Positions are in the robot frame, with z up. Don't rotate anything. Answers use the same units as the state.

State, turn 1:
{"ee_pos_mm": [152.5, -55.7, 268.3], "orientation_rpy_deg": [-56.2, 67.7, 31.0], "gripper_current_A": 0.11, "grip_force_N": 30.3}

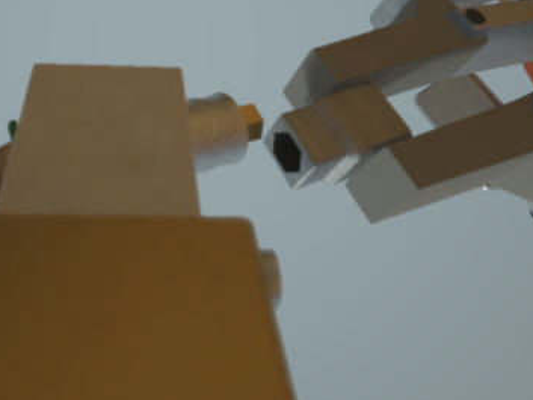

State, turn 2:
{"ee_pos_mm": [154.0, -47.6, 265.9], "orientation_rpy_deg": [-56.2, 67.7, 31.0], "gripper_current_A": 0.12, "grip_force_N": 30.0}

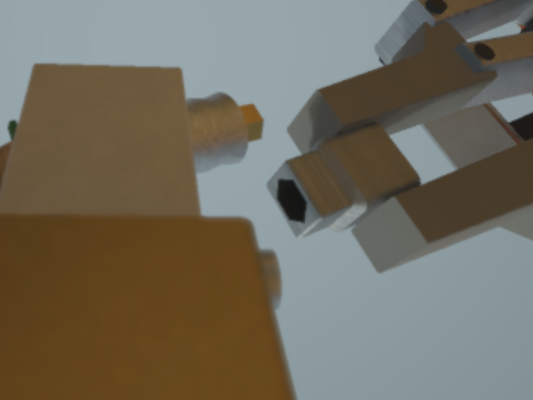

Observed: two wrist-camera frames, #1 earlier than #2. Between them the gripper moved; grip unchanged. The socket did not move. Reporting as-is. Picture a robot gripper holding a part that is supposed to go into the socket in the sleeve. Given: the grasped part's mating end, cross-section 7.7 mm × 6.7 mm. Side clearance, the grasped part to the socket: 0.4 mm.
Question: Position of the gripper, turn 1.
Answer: [152.5, -55.7, 268.3]
